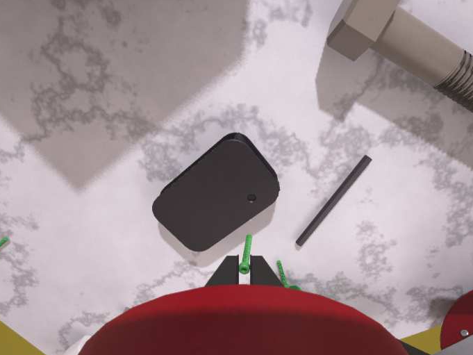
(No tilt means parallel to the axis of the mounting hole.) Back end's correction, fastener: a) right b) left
a

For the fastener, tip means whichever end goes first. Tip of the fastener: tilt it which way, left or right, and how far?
2.9° to the left

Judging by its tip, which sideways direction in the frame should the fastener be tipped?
Left
